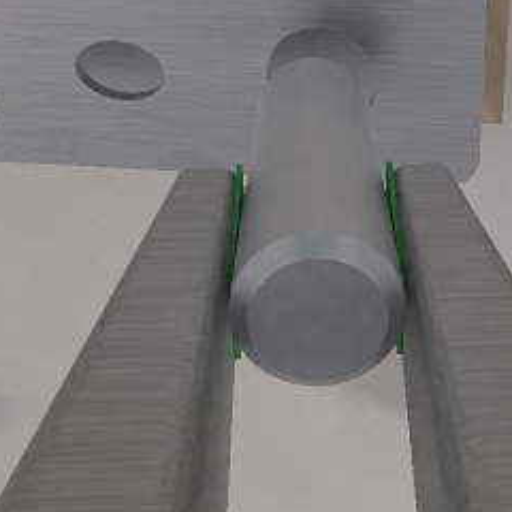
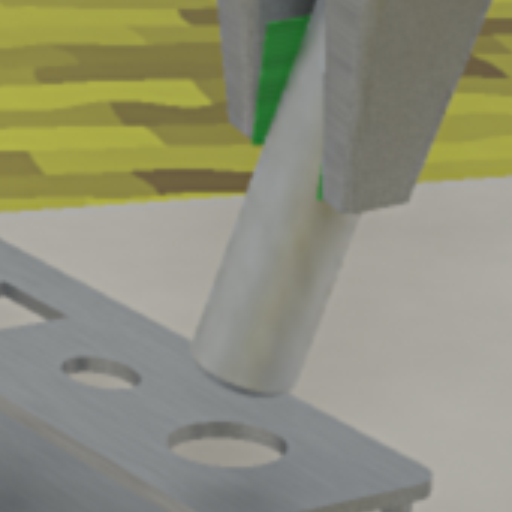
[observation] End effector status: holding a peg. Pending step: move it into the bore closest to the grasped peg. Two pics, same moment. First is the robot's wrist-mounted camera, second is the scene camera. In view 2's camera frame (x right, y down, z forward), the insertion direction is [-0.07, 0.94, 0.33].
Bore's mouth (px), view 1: [321, 79]
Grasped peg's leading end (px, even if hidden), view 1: [313, 107]
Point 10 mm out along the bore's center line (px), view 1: [311, 107]
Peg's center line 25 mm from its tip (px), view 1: [314, 162]
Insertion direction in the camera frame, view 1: [0.11, -0.56, 0.82]
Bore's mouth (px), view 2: [227, 444]
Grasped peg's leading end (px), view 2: [239, 376]
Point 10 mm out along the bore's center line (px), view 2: [230, 386]
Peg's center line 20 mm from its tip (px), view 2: [280, 267]
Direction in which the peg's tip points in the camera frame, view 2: [-0.33, 0.88, 0.35]
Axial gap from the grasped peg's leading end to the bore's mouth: 11.9 mm
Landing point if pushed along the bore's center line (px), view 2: [234, 444]
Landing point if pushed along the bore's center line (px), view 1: [325, 74]
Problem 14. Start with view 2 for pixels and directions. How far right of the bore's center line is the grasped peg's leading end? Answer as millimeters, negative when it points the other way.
1.3
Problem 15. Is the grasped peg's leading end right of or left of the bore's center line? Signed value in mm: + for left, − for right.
-1.3
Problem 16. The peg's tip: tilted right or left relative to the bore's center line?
Left
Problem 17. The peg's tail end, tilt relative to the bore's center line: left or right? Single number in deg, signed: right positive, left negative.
15
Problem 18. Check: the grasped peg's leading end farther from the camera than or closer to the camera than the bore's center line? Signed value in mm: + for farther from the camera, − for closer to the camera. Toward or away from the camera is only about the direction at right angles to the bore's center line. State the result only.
0.0
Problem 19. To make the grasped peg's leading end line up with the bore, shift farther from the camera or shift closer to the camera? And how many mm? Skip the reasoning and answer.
0.0 mm
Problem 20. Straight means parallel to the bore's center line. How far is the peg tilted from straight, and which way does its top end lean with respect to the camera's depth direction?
2 degrees, top end toward the camera
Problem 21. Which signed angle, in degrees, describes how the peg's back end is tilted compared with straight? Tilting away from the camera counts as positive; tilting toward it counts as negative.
-2°
